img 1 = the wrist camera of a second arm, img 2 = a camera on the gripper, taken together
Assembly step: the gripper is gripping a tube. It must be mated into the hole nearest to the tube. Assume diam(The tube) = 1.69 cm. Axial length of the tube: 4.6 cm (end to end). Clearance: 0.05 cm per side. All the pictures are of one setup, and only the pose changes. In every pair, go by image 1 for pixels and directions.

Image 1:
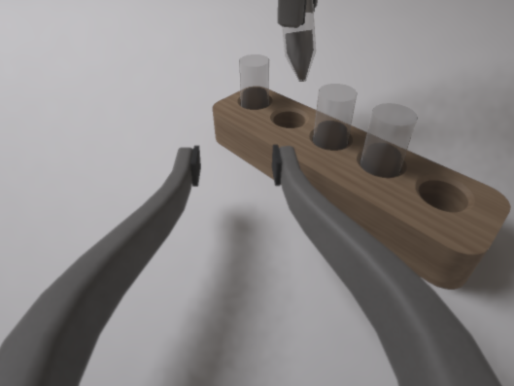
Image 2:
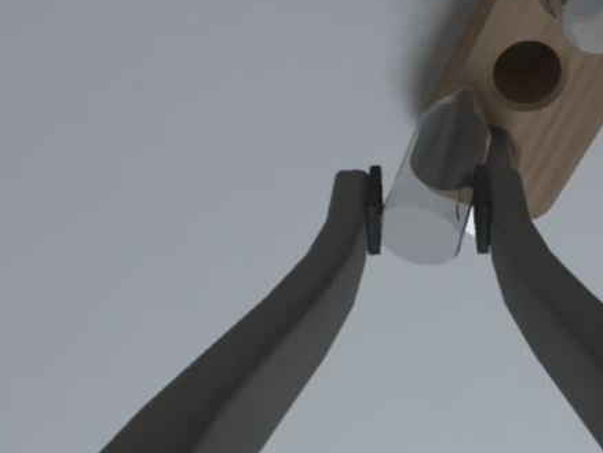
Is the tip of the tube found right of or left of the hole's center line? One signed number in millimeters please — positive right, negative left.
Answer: 5.8
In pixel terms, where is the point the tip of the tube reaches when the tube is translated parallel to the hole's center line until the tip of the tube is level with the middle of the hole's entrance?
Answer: [300, 103]
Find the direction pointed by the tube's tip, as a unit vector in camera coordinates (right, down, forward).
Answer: [0.14, 0.94, 0.31]
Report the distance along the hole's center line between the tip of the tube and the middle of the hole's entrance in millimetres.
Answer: 14.4 mm

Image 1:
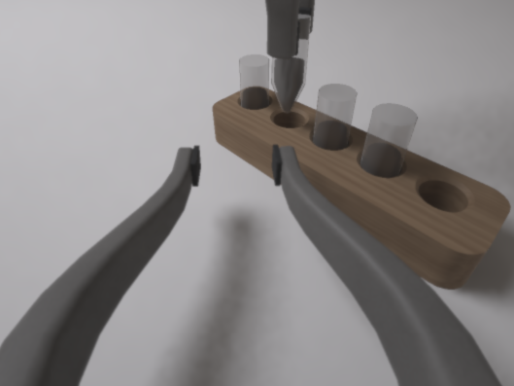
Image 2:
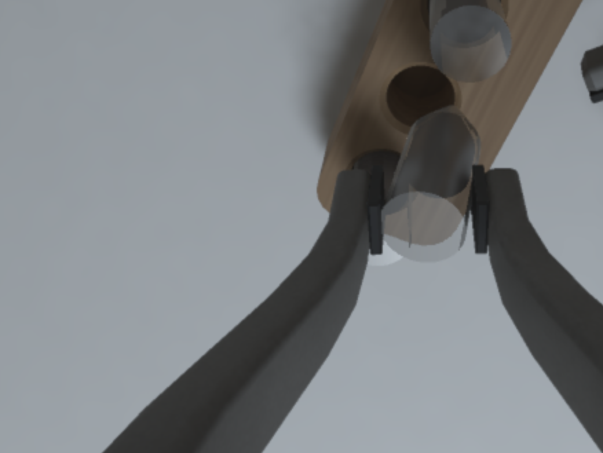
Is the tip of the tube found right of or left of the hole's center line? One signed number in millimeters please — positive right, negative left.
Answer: -1.5
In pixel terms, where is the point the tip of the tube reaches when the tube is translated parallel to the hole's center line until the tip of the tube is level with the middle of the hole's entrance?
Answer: [286, 125]
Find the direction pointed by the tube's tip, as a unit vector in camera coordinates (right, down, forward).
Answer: [0.02, 0.89, 0.46]
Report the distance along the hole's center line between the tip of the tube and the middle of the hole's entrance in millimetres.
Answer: 8.5 mm

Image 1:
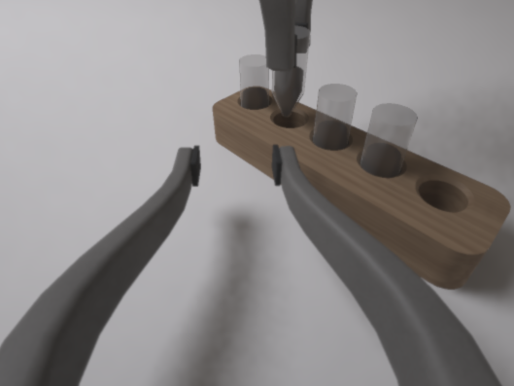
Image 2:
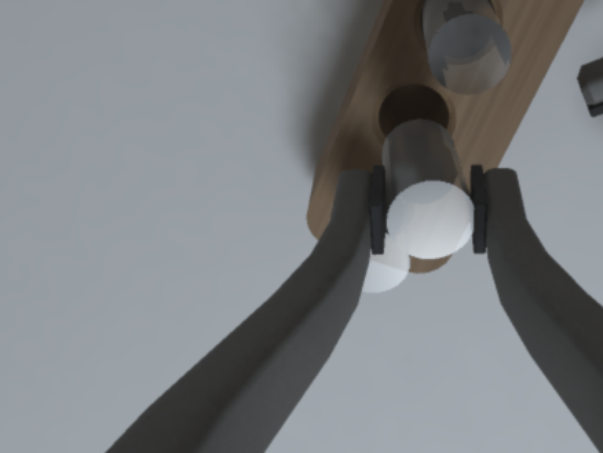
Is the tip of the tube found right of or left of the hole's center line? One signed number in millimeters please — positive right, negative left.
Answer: -1.7
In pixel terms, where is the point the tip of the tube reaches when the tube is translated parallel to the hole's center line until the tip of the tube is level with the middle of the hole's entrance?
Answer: [286, 116]
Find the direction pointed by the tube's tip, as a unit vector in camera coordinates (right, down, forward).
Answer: [0.04, 0.77, 0.63]
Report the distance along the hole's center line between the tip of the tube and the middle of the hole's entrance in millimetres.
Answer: 1.2 mm

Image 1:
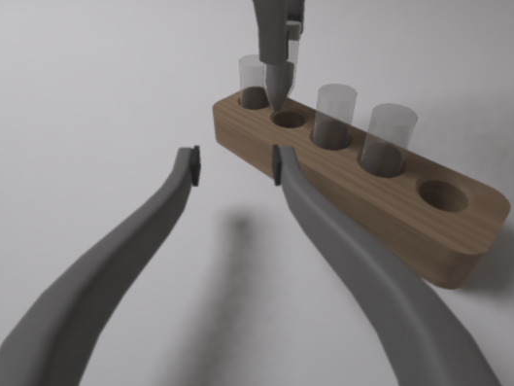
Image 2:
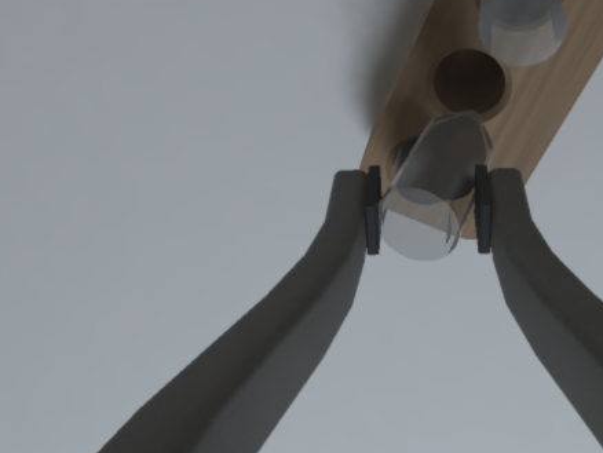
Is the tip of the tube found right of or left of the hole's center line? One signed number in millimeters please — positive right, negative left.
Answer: -7.1
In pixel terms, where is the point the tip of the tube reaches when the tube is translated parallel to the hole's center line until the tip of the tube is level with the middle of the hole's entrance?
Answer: [276, 115]
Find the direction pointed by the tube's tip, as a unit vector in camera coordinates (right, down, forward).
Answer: [-0.02, 0.89, 0.45]
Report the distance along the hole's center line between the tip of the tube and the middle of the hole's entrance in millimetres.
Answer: 3.0 mm

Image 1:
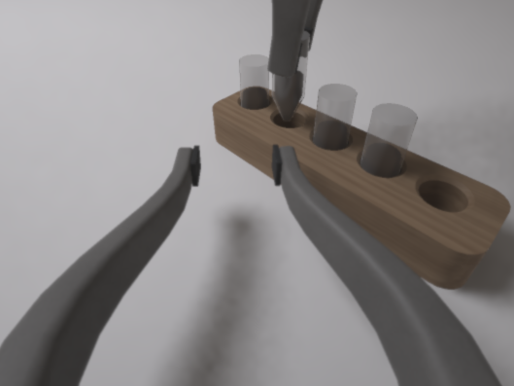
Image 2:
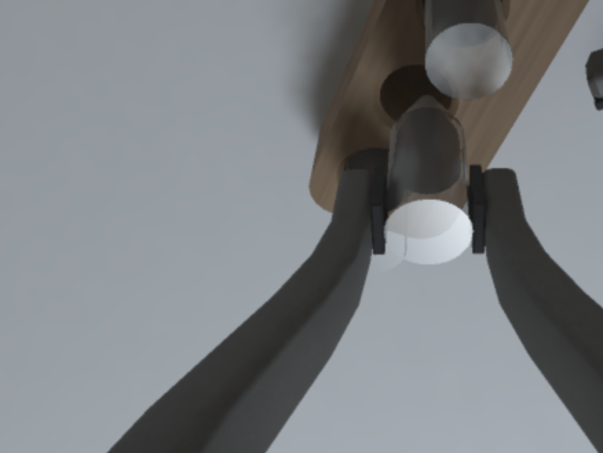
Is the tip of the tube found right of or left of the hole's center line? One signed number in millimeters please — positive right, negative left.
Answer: -1.3
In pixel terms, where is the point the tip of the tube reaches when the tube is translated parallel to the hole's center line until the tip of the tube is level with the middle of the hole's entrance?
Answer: [286, 119]
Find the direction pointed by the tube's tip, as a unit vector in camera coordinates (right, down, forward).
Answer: [0.05, 0.80, 0.60]
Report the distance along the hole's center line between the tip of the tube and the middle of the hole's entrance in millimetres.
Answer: 0.1 mm
